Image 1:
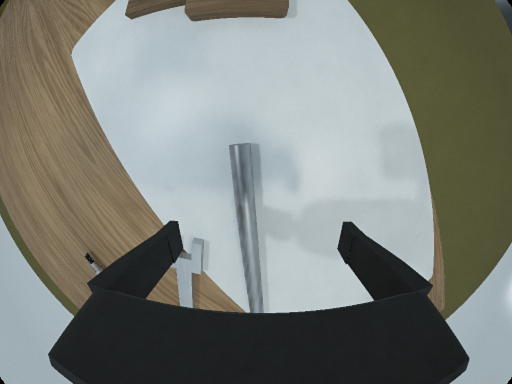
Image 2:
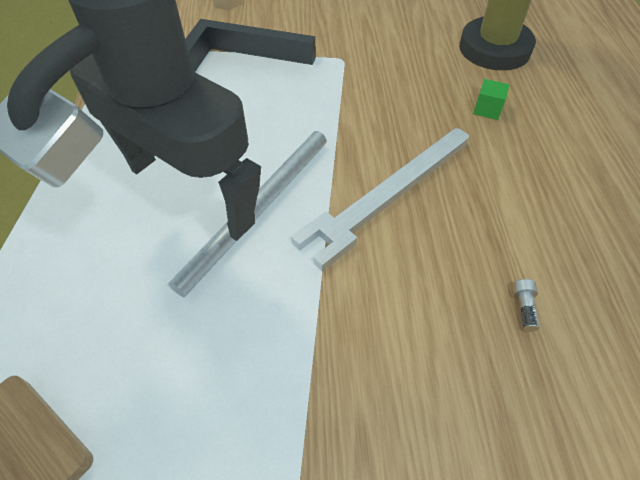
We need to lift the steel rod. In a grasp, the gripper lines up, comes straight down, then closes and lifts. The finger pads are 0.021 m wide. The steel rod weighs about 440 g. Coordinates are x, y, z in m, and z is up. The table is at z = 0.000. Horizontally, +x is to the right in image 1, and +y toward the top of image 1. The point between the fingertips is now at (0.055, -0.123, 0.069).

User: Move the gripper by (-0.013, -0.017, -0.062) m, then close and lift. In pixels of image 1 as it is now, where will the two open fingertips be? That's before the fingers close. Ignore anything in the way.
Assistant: (194, 216) and (301, 218)

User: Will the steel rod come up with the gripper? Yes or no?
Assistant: Yes
